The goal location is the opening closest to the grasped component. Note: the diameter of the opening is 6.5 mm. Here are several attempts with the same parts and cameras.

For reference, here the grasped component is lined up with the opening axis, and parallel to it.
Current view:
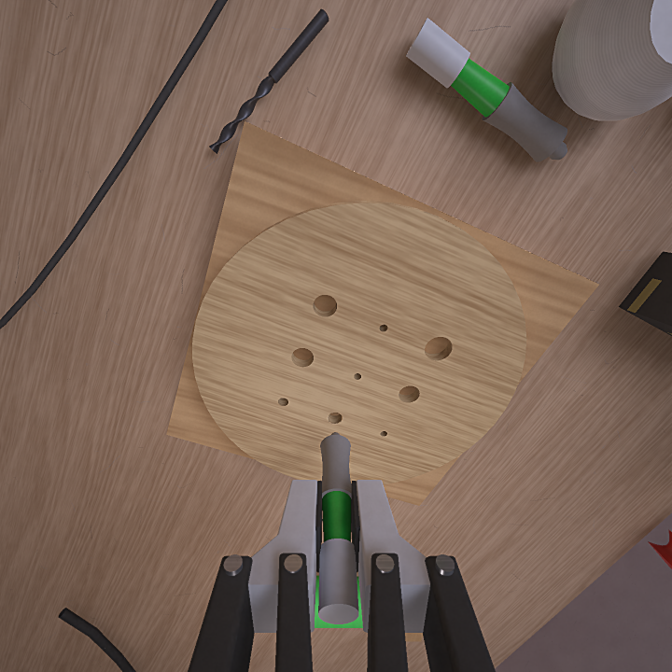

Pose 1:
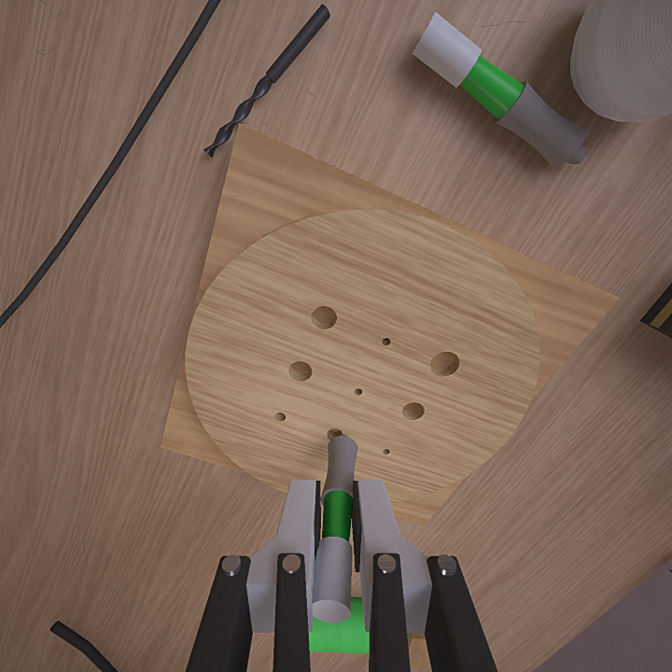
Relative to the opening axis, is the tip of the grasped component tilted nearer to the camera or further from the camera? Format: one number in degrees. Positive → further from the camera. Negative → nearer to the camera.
1

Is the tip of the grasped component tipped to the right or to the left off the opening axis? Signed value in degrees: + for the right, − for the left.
4

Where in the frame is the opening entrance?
(334, 434)

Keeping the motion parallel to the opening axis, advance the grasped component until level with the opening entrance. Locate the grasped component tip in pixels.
(343, 435)

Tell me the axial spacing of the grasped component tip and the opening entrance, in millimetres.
1 mm

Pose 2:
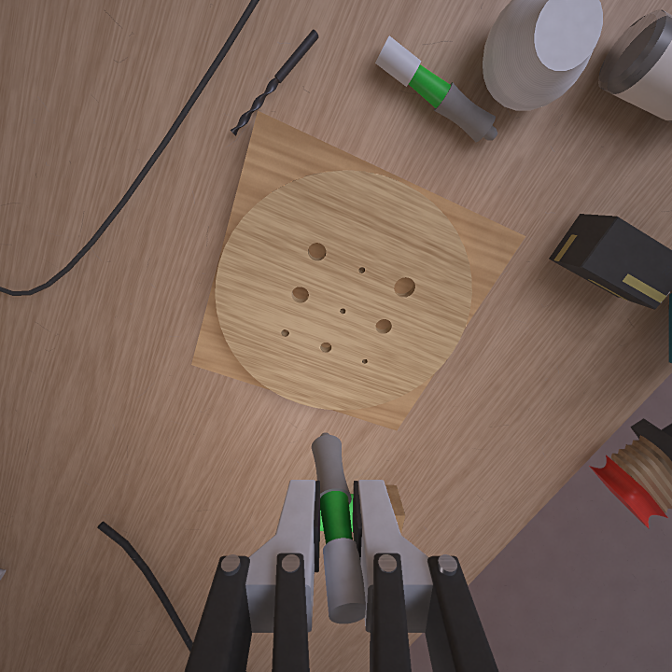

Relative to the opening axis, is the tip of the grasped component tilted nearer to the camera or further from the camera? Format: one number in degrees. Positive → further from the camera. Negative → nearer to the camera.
0

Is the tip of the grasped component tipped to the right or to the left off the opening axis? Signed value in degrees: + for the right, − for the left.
-6

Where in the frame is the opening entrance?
(325, 347)

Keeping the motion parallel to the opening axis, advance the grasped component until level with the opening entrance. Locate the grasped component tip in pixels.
(326, 357)

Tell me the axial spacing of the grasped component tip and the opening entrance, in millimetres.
63 mm
